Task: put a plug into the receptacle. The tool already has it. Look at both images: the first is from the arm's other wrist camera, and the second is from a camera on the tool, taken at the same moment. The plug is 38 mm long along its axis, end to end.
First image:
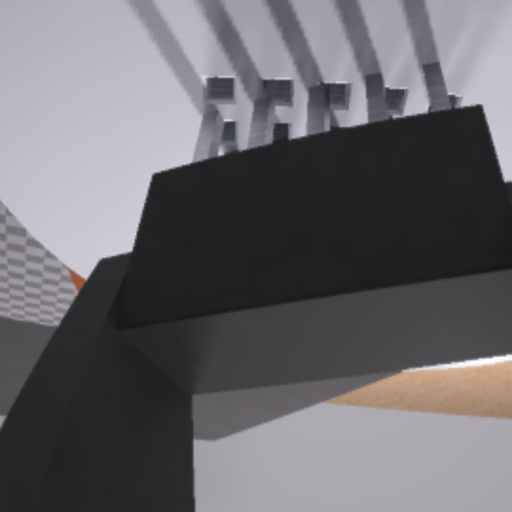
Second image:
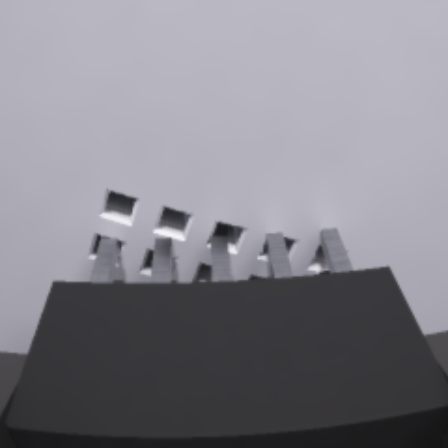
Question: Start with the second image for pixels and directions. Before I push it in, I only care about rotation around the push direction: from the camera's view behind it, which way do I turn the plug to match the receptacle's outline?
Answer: Clockwise
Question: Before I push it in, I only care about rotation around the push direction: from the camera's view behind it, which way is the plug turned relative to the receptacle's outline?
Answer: Counterclockwise
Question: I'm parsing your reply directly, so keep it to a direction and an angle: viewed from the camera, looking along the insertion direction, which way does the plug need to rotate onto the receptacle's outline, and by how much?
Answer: clockwise 20°
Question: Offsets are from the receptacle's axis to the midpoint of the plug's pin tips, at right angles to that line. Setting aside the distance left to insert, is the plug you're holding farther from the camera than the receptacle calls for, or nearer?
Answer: Farther
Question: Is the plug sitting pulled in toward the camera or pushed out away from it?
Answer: Pushed out away from the camera, 1.0 mm.
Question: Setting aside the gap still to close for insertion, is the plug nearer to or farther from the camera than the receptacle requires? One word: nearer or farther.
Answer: farther
